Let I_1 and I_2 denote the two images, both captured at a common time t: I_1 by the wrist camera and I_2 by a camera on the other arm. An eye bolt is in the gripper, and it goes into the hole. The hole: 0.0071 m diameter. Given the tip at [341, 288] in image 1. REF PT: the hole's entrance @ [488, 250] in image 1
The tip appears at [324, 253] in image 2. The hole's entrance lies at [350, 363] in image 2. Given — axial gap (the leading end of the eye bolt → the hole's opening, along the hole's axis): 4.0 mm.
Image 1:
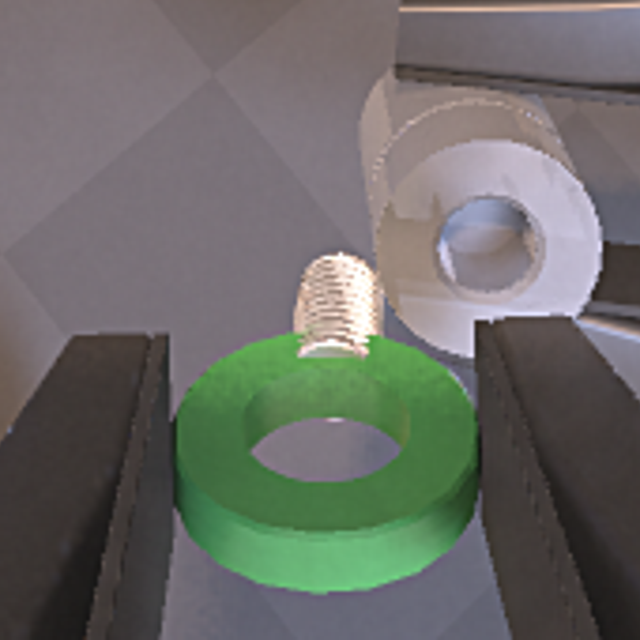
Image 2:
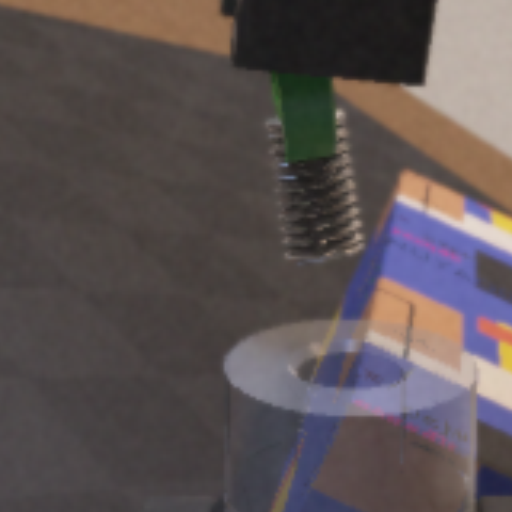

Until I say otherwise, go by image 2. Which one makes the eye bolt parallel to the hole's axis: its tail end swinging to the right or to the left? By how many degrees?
Right, 9°

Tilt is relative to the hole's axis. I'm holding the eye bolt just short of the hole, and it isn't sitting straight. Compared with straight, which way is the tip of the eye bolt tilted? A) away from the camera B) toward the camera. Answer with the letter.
B

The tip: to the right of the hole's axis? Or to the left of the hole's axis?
Left

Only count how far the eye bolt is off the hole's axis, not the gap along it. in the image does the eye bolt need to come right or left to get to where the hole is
right

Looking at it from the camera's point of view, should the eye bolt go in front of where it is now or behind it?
front

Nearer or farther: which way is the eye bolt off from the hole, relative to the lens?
Farther
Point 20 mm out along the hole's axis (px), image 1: [532, 393]
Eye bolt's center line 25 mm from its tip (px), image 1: [315, 558]
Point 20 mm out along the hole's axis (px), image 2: [354, 58]
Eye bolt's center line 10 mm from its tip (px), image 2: [304, 117]
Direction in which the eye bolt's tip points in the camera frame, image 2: [0.15, 0.99, 0.03]
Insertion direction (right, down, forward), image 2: [-0.01, 0.99, 0.11]
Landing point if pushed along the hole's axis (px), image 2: [324, 306]
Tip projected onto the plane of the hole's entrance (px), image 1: [339, 263]
